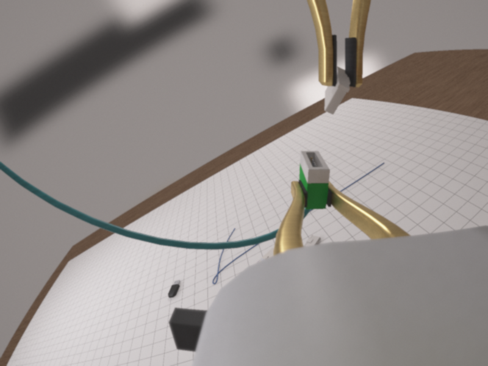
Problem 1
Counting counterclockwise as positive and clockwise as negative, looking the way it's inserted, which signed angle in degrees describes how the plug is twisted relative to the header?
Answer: -10°
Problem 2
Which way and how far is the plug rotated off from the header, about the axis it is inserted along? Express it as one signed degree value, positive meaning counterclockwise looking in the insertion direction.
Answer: -10°
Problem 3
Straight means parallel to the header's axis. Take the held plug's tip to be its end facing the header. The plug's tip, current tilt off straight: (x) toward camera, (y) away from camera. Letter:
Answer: y
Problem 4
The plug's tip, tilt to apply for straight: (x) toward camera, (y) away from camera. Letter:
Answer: x
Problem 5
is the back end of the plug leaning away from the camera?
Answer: no
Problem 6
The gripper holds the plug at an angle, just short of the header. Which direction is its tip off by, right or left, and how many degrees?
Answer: Left, 24 degrees
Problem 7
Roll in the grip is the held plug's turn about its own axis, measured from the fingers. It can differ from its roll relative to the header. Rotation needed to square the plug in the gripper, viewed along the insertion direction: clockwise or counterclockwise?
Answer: Counterclockwise
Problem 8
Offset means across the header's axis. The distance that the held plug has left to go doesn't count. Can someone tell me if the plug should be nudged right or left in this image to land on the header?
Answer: It should be nudged left.
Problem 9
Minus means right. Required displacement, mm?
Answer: 6.7 mm
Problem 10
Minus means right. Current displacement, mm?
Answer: -6.7 mm
